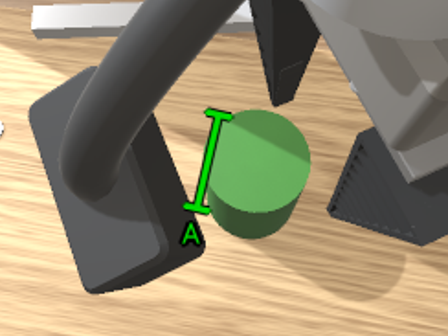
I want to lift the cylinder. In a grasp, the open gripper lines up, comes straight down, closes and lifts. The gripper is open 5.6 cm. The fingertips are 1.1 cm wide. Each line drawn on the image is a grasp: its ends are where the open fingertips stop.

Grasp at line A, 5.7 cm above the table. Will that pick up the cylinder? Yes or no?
No
